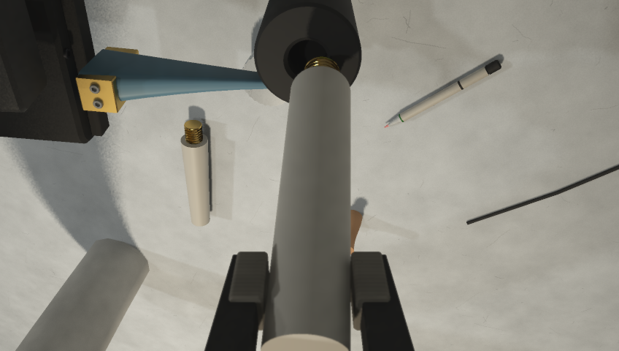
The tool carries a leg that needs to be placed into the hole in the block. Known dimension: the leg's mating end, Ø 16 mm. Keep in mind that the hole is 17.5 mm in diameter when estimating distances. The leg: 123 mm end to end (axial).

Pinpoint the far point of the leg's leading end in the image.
(321, 86)
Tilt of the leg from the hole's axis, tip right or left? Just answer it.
Right
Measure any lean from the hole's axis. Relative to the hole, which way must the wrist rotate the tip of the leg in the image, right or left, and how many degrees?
Left, 2 degrees
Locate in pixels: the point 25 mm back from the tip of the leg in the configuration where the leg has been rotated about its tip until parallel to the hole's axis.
(322, 99)
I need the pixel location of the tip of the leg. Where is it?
(321, 72)
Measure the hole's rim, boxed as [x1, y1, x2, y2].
[287, 41, 327, 80]
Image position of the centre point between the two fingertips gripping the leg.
(309, 267)
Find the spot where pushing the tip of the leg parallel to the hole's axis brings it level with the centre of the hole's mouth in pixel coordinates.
(321, 70)
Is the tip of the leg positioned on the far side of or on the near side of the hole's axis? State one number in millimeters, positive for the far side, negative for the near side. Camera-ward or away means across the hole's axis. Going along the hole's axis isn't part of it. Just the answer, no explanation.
+3.9
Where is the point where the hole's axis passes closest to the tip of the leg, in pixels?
(307, 63)
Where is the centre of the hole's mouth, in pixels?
(307, 61)
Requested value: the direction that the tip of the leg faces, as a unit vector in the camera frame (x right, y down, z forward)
[0.05, -0.68, 0.73]
